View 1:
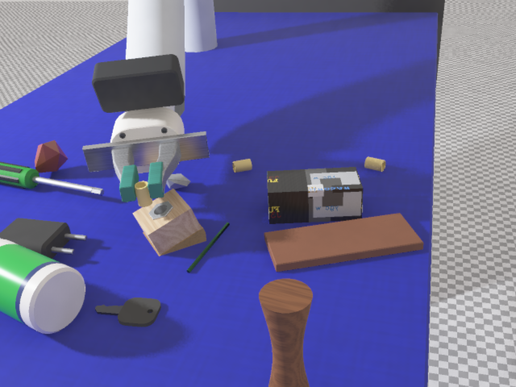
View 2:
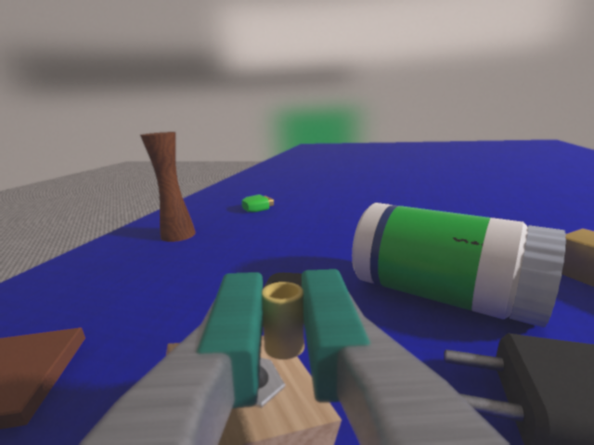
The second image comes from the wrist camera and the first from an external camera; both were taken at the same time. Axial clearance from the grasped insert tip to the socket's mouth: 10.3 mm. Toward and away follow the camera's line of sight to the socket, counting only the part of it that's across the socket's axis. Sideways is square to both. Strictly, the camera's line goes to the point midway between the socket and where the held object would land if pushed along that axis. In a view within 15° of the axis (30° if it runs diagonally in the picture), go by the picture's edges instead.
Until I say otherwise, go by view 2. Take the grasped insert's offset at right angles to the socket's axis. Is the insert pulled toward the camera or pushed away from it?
pushed
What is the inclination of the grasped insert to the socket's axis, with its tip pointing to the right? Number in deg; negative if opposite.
14
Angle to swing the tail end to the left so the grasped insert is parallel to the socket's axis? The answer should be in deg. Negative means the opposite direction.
-14
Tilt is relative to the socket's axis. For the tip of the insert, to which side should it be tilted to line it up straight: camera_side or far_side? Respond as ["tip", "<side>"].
["tip", "camera_side"]
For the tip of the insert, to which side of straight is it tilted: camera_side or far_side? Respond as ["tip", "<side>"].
["tip", "far_side"]
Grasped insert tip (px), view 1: (145, 203)
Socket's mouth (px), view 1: (160, 209)
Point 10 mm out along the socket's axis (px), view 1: (155, 200)
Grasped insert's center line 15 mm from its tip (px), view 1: (141, 186)
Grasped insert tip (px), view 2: (284, 346)
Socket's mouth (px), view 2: (248, 375)
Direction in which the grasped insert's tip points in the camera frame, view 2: [0.02, 0.96, 0.29]
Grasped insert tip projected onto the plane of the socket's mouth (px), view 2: (276, 378)
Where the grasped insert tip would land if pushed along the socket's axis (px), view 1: (151, 213)
